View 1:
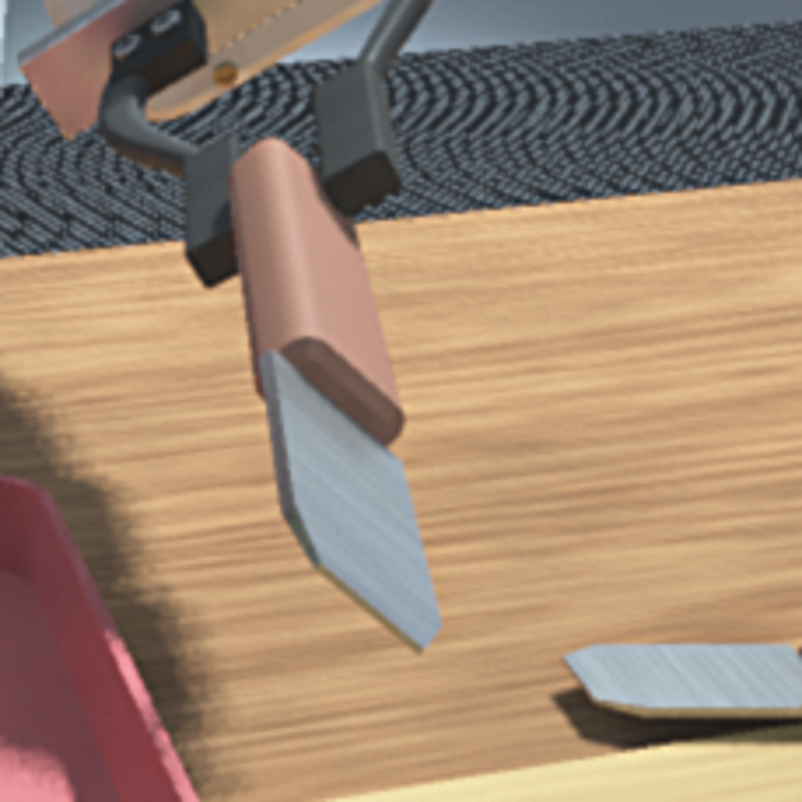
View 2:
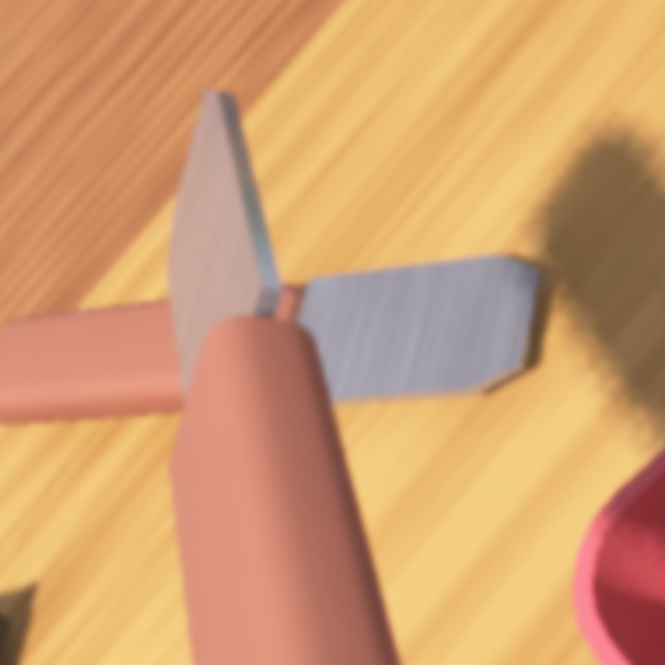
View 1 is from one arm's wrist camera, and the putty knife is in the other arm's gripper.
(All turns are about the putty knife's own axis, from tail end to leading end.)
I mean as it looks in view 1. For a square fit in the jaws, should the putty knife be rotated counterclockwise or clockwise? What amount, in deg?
clockwise, 16°
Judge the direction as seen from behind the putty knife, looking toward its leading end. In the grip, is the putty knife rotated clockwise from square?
yes
